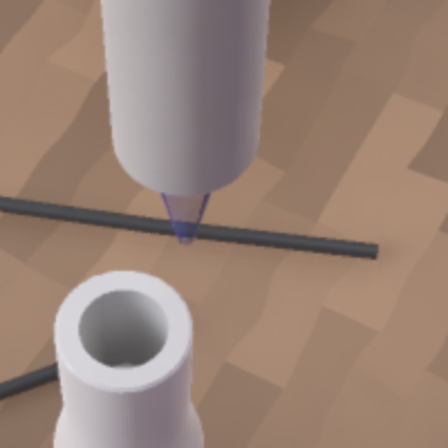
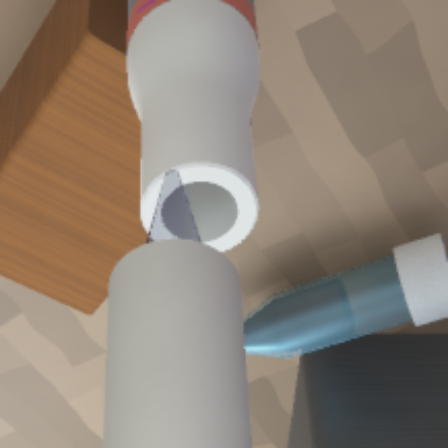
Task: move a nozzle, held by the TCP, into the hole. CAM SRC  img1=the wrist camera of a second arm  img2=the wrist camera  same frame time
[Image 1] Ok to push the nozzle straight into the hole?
Not yet. Shift the nozzle 7.4 mm left and 8.7 mm closer to the camera. Then guide it straight in.
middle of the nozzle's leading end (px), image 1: (186,238)
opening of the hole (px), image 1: (123,328)
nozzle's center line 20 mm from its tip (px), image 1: (185,136)
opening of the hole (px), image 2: (199,212)
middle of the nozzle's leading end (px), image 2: (172,175)
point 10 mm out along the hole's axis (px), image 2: (201,261)
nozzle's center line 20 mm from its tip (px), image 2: (174,286)
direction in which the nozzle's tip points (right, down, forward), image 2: [0.00, -0.80, 0.61]
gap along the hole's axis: 5.7 mm
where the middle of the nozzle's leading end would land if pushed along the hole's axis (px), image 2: (171,147)
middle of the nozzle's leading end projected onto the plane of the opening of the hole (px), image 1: (185,264)
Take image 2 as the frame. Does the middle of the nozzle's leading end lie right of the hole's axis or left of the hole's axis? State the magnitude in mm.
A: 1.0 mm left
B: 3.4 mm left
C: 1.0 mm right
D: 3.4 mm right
B
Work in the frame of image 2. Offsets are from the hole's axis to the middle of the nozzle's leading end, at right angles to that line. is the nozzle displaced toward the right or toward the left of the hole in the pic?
toward the left
